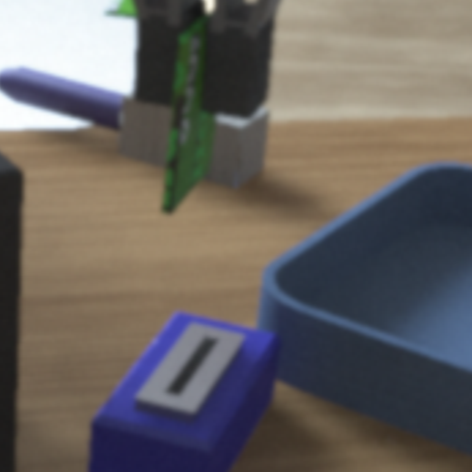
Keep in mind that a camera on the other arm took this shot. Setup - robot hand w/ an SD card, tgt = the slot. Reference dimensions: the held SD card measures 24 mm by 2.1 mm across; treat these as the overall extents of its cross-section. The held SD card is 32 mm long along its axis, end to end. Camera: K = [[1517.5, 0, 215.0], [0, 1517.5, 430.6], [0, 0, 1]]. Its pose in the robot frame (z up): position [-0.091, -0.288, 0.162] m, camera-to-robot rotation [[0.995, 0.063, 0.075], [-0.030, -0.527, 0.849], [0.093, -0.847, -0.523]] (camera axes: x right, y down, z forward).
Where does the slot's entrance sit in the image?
(192, 365)
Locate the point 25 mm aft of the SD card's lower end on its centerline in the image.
(202, 58)
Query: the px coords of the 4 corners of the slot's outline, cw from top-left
(204, 335), (219, 339), (179, 396), (163, 392)
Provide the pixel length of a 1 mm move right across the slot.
5.2
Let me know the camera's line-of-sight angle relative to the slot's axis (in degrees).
61°
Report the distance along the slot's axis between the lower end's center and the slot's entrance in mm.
35.4 mm
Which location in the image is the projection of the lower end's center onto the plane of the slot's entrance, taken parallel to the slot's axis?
(171, 360)
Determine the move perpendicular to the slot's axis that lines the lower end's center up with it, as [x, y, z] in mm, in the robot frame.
[4.2, -1.4, 0.0]
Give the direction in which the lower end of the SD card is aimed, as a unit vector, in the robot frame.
[-0.03, 0.01, -1.00]
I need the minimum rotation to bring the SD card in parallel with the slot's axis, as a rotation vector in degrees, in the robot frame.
[-1, -2, 0]
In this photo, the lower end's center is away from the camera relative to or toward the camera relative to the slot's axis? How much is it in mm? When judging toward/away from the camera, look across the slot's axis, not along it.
away, 1.2 mm
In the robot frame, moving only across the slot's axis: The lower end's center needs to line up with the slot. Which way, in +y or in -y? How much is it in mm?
-y, 1.4 mm
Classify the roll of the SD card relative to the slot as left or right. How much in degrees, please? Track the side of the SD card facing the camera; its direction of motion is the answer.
right, 1°
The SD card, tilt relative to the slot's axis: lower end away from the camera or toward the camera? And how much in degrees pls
0°
